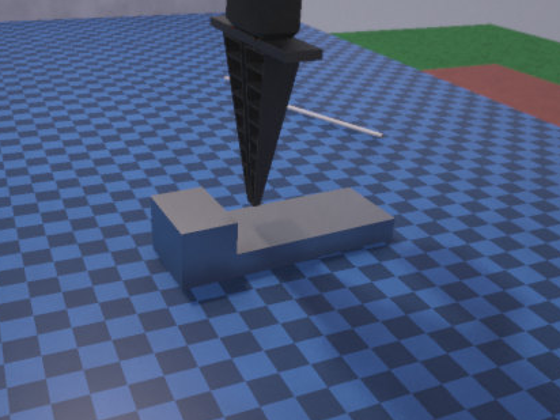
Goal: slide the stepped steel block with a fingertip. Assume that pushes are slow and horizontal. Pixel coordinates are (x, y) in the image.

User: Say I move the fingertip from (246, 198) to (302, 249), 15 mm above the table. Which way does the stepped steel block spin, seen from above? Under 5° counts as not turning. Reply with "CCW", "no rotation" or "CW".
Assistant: CW
